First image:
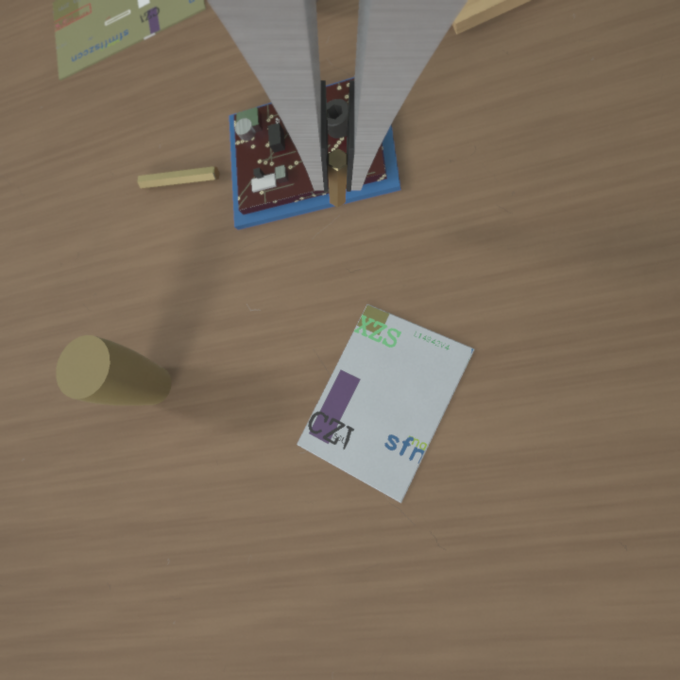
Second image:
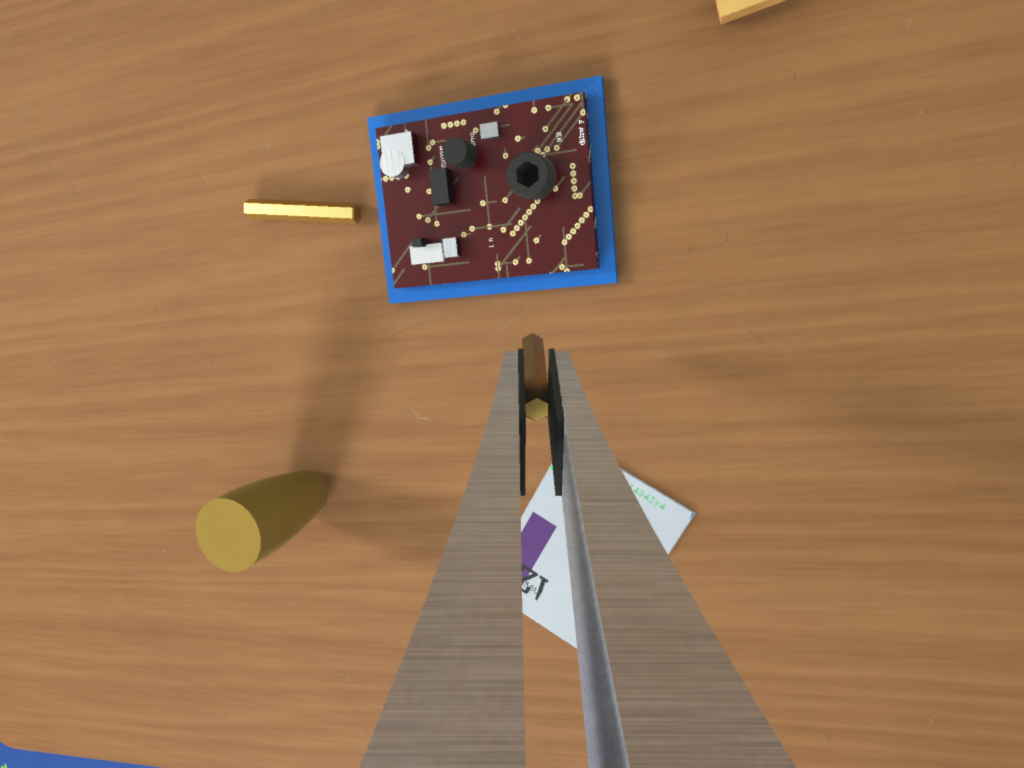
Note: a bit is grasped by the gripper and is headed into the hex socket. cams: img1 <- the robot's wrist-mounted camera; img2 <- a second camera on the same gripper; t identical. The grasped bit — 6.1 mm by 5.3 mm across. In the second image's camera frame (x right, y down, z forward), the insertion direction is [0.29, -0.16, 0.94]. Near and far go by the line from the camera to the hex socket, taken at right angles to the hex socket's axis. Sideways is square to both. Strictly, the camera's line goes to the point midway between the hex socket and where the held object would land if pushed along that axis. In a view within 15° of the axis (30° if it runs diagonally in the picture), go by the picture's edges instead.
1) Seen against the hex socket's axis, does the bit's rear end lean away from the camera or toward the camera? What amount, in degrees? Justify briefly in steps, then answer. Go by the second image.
Leading end at [532, 343]
30 mm back along its center line: [535, 392]
If it were straight, that would be at [495, 359]
The difference has a component of 38.4 px toward the camera
At about 4.49 px/mm, that's 38.4 / 4.49 = 8.6 mm
Its rear end leans asin(8.6 / 30) = 17° that way, so its leading end points away from the camera
Answer: 17° toward

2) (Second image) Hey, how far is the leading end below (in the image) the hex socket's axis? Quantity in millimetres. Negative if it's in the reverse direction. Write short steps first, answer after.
Leading end at [532, 343], hex socket at [527, 174]
Gap along the axis ≈ 10.5 mm
Pushed straight in, it lands at [542, 339]
Its miss has a component of 164.9 px down in the image
Scale that way ≈ 3.86 px/mm
Offset = 164.9 / 3.86 = 42.7 mm
Answer: 42.7

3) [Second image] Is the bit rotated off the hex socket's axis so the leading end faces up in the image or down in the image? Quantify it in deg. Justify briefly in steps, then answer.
Leading end at [532, 343]
30 mm back along its center line: [535, 392]
If it were straight, that would be at [495, 359]
The difference has a component of 32.5 px down in the image
At about 4.61 px/mm, that's 32.5 / 4.61 = 7.0 mm
Its rear end leans asin(7.0 / 30) = 13° that way, so its leading end points up in the image
Answer: 13° up

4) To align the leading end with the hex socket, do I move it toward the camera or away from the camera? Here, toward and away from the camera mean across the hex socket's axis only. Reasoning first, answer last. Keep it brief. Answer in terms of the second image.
The second image: leading end at [532, 343], hex socket at [527, 174]
The first image: leading end at [337, 198], hex socket at [334, 111]
Let g be the gap along the axis, d the offset away from the second image's camera, and s the offset downward in the second image
s ≈ 42.7 mm
In the second image it looks -17.0 mm out along the axis: 0.29 g + 0.88 d - 0.36 s = -17.0
In the first image it looks -24.6 mm out along the axis: 0.65 g + 0.28 d - 0.7 s = -24.6
Solving: g = 10.4 mm, d = -5.3 mm
Answer: away

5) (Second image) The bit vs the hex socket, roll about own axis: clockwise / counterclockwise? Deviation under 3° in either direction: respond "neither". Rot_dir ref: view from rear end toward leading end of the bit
clockwise

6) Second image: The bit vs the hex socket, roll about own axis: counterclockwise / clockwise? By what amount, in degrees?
8° clockwise
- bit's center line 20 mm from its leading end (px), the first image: [337, 180]
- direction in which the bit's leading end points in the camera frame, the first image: [0.00, 0.00, 1.00]
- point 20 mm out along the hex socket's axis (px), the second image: [504, 164]
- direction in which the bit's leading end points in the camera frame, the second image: [0.00, -0.40, 0.92]
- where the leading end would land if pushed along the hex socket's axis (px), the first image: [346, 212]

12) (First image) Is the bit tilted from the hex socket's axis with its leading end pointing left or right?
left

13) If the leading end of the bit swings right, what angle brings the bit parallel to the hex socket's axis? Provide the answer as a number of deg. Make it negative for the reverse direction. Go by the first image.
9
